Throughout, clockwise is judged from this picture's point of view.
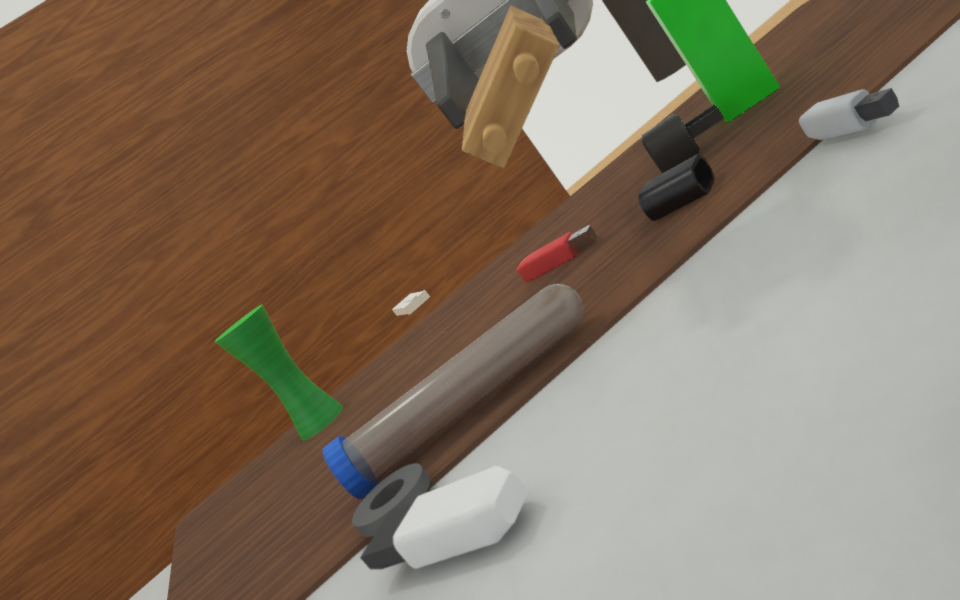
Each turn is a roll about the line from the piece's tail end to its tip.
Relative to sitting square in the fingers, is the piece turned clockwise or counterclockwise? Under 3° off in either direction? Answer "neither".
Counterclockwise
